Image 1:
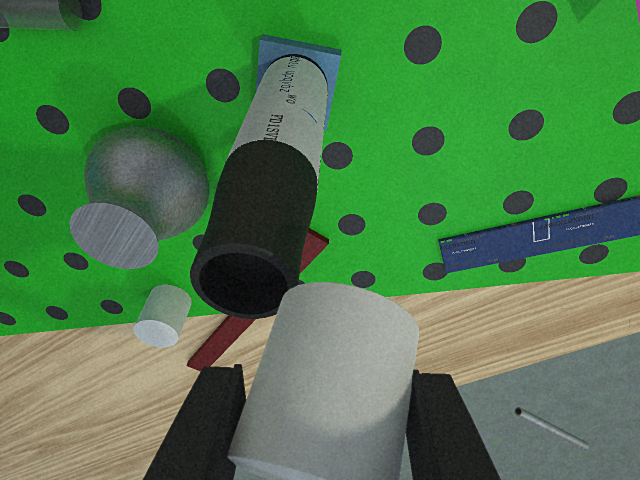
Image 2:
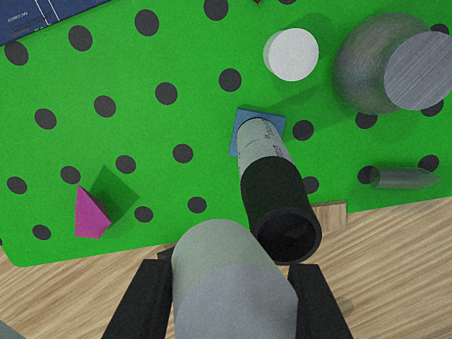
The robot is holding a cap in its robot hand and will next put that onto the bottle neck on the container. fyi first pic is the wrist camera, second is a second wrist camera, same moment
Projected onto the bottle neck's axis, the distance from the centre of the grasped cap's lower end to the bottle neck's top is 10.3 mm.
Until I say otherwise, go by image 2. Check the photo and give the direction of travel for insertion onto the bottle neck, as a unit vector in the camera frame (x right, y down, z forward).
[0.01, -0.39, 0.92]
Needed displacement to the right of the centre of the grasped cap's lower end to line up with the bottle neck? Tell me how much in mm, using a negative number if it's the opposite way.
24.7
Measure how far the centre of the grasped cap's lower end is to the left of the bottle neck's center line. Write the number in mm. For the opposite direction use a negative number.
24.7
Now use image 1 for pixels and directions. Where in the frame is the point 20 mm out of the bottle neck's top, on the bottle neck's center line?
[224, 358]
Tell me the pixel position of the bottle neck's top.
[243, 285]
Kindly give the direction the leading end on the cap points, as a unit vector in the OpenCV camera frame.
[0.25, -0.79, 0.56]
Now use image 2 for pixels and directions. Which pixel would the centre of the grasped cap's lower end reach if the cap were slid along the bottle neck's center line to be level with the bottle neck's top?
[217, 242]
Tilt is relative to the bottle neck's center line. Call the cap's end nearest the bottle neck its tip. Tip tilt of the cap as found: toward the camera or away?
As found, the tip is tilted 12° away from the camera.
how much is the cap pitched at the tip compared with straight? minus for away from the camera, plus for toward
-12°
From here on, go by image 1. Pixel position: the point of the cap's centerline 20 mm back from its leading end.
[325, 415]
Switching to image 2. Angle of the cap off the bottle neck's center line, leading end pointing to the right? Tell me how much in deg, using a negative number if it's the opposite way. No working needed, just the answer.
-14
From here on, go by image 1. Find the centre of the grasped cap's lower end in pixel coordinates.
[348, 319]
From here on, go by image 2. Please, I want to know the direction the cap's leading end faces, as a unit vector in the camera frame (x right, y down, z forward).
[-0.20, -0.16, 0.97]
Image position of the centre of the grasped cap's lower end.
[216, 261]
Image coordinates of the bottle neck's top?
[286, 238]
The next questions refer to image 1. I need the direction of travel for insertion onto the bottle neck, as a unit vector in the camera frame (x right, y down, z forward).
[0.05, -0.65, 0.76]
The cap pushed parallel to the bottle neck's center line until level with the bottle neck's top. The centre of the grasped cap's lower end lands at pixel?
[348, 284]
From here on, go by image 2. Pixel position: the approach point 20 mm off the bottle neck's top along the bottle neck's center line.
[298, 279]
